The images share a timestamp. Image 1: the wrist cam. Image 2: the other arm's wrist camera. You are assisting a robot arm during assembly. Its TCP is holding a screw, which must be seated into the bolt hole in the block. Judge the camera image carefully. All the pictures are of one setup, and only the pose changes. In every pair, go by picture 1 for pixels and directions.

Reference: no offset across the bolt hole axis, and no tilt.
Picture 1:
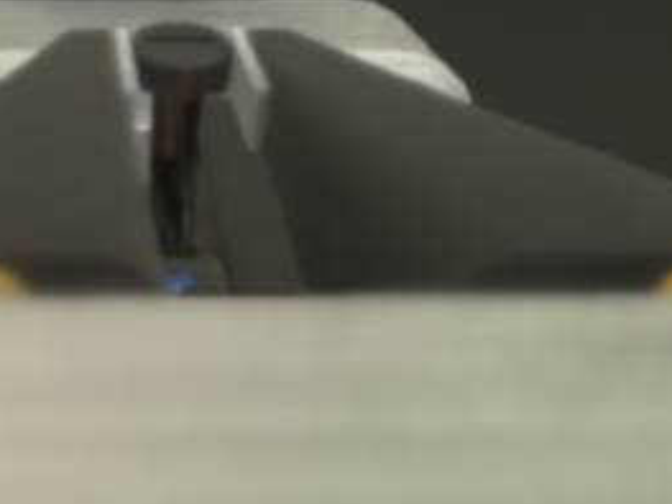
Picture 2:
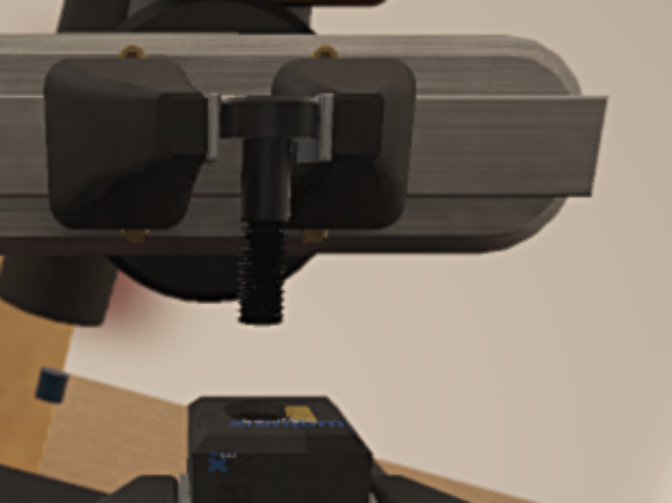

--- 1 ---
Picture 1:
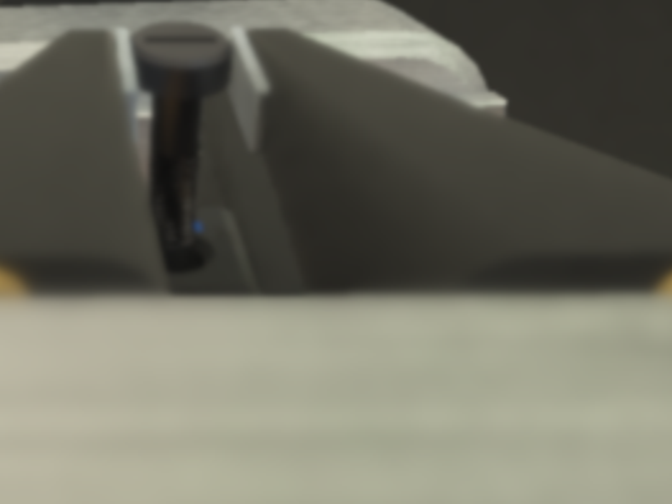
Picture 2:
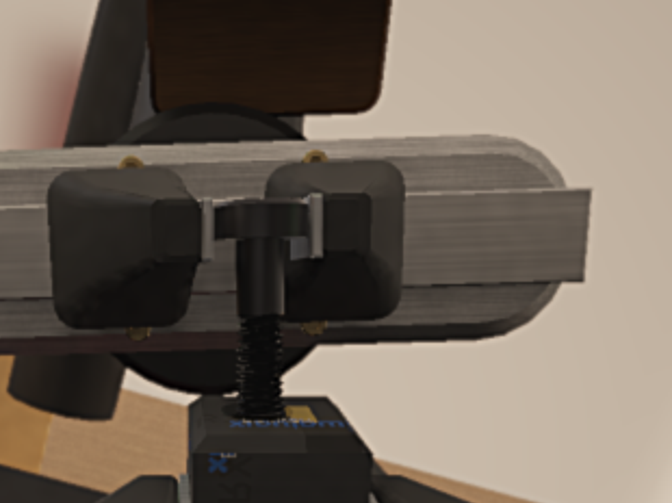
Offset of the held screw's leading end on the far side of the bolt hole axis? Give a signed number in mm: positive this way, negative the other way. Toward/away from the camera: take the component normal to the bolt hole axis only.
3.1

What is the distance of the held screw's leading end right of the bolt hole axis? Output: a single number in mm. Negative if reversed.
-0.5

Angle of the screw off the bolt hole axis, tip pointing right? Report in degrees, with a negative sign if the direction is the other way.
-3

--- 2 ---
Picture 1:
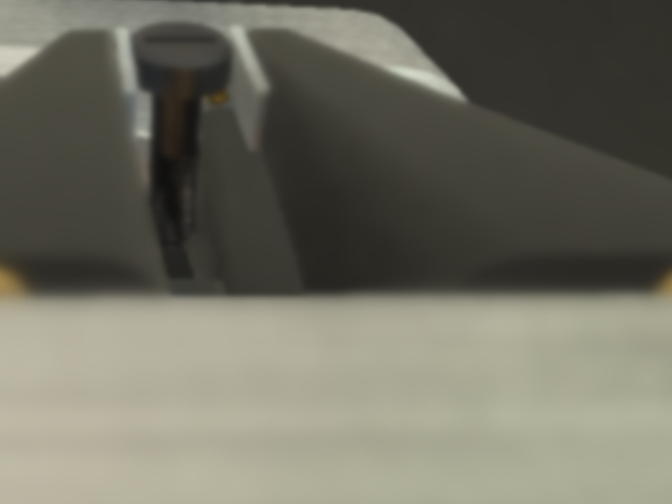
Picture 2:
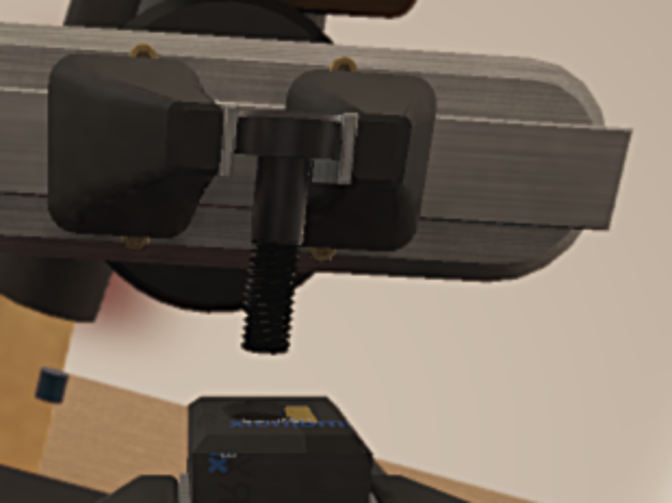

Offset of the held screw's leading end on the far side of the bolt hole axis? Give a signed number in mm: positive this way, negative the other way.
6.7

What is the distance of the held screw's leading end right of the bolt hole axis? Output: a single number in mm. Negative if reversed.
-1.1

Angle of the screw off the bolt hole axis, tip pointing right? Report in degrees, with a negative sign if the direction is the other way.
3
